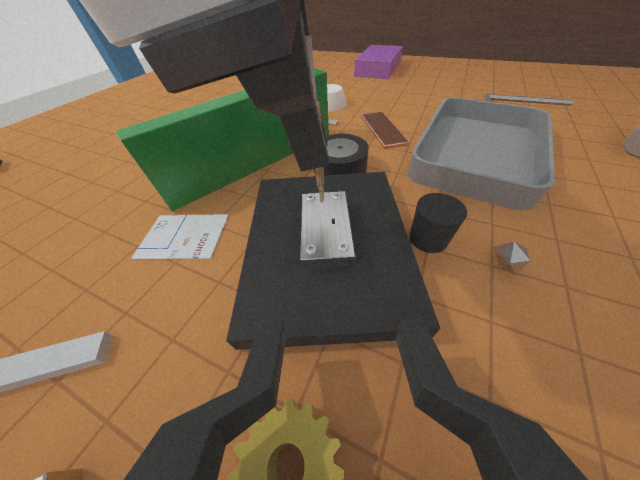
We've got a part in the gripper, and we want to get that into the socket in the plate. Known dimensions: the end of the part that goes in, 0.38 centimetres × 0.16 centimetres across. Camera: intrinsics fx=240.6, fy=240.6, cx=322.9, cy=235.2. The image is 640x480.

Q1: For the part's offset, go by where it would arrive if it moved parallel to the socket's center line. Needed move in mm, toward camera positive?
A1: 4.7 mm
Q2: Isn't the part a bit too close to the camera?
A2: No
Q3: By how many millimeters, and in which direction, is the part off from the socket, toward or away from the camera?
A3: 4.7 mm away from the camera
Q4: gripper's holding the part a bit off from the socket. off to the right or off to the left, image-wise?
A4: to the left
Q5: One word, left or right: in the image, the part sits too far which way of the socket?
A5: left
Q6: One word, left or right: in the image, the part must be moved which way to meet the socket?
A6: right
